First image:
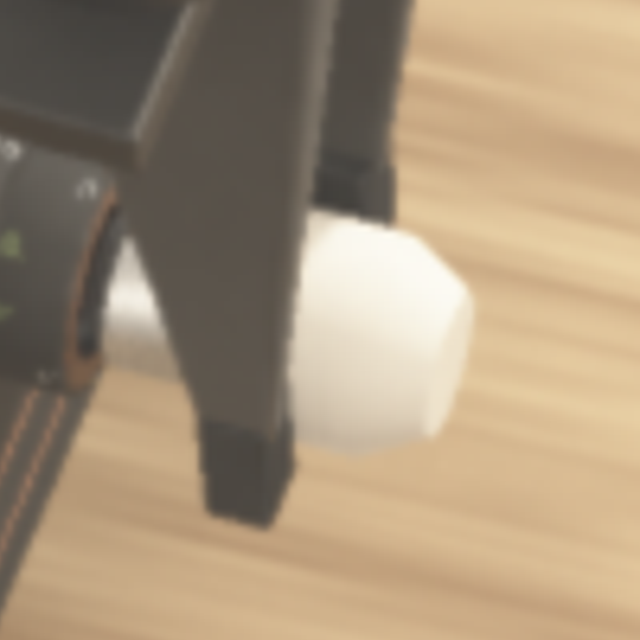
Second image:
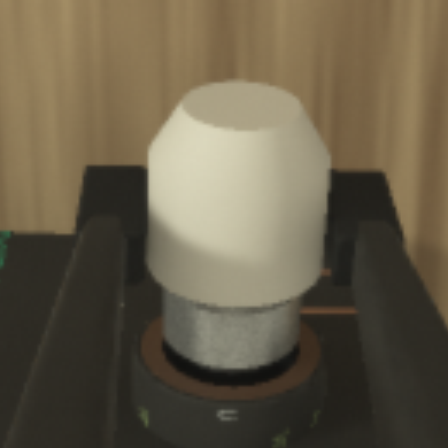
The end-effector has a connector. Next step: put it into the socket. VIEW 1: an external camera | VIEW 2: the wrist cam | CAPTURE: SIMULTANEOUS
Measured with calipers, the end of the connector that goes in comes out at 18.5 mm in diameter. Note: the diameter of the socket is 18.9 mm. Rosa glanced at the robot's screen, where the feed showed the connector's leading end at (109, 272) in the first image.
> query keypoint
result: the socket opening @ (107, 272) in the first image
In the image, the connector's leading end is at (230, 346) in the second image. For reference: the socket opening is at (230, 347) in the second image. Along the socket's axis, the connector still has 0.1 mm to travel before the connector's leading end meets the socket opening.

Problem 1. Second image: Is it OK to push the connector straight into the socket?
Yes. It's lined up and straight, so push it straight in.
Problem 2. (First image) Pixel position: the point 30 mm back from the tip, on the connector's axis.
(386, 348)
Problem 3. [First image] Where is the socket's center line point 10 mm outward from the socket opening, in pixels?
(199, 297)
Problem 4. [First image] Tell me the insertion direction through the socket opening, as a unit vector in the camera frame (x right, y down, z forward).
[-0.95, -0.26, 0.19]
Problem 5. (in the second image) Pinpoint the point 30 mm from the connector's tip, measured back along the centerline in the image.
(239, 153)
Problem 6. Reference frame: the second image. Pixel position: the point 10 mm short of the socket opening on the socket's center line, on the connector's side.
(233, 286)
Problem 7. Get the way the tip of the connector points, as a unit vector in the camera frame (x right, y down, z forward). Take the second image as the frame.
[-0.03, 0.96, 0.28]
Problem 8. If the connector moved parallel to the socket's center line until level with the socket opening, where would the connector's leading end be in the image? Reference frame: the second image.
(230, 347)
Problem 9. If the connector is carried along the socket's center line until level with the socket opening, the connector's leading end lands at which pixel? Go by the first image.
(108, 272)
